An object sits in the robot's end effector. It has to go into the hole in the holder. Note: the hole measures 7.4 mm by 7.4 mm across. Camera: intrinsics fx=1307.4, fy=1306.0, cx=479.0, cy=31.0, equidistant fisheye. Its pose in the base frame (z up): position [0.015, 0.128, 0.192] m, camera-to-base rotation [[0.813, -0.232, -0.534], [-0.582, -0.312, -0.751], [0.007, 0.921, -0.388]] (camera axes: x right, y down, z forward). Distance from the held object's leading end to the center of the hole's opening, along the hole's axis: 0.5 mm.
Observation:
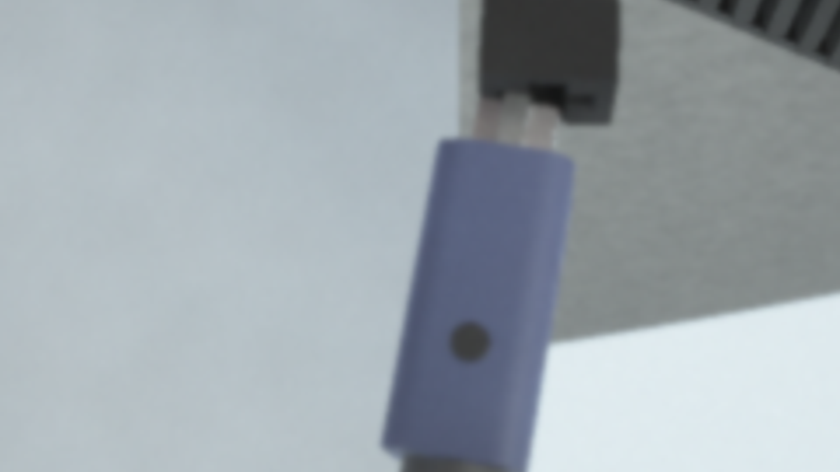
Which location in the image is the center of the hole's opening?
(547, 101)
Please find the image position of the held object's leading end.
(519, 107)
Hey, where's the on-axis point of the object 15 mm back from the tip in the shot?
(488, 286)
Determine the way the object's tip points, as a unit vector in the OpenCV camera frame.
[0.17, -0.91, 0.39]
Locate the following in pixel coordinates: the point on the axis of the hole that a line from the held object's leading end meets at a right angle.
(546, 107)
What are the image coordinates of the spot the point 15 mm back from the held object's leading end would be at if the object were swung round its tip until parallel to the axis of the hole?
(509, 289)
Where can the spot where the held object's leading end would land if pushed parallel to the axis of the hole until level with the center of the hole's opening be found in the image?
(519, 101)
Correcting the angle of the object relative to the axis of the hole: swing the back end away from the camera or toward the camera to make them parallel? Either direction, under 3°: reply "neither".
neither
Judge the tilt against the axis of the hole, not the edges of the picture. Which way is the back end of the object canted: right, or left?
It's canted left.
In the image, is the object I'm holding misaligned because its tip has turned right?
Yes
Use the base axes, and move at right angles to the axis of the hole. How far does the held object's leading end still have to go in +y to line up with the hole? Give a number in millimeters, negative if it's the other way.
-1.0
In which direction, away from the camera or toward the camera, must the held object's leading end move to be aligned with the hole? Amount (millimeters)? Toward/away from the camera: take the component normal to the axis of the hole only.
0.3 mm toward
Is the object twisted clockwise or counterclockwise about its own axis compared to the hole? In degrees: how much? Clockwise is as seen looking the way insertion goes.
0.8° counterclockwise
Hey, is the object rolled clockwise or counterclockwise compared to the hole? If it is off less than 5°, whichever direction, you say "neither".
neither
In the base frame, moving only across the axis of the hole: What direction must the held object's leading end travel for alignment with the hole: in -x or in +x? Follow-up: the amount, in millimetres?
2.0 mm +x
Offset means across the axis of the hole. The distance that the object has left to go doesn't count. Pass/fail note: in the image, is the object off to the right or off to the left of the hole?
Off to the left
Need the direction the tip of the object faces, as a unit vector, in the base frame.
[0.14, -0.10, -0.98]
